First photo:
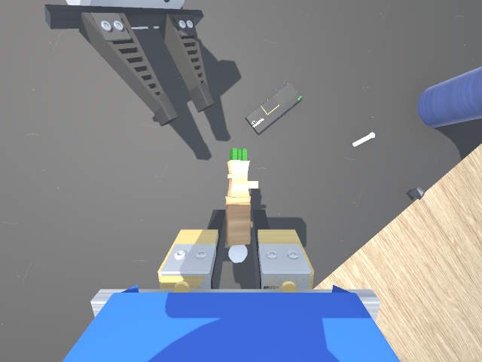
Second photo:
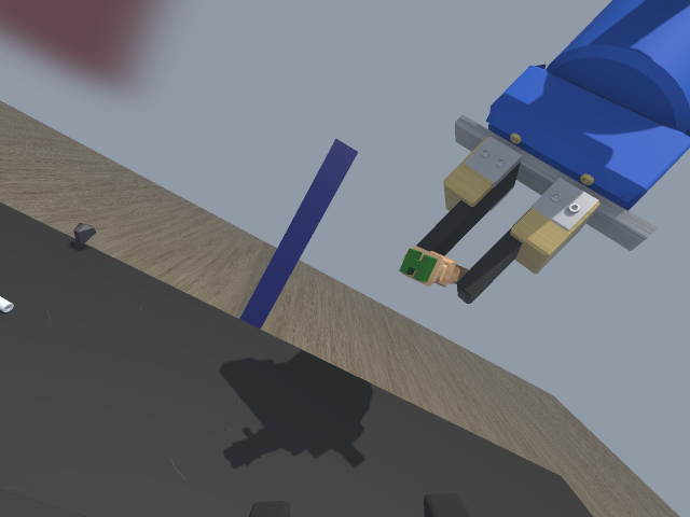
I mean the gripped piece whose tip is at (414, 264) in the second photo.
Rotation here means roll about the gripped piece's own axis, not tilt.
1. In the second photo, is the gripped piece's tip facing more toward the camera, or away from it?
Toward

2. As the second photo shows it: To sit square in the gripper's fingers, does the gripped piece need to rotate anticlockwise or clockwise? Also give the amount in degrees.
Clockwise, 15°

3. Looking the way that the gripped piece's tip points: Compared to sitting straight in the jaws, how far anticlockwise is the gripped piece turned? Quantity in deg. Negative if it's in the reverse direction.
-15

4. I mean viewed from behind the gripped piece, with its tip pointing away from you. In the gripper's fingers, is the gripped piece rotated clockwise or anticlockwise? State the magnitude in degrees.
Clockwise, 15°
